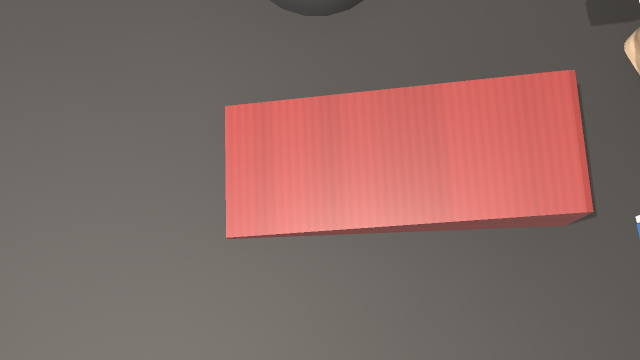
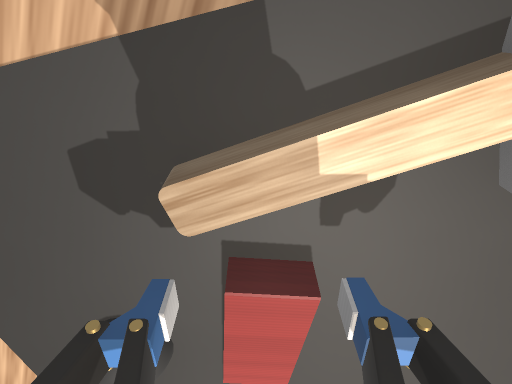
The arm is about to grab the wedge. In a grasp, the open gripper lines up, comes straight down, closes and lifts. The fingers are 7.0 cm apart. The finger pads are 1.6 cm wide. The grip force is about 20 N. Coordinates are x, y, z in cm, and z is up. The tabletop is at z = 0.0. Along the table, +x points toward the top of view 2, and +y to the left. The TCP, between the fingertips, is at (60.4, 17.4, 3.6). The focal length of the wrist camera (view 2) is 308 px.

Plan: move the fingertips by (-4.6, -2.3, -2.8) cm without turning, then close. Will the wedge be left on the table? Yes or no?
Yes

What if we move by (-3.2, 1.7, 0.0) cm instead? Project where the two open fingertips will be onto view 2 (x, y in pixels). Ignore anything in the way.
(150, 340) and (295, 338)

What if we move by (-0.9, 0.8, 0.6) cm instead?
(158, 318) and (321, 317)
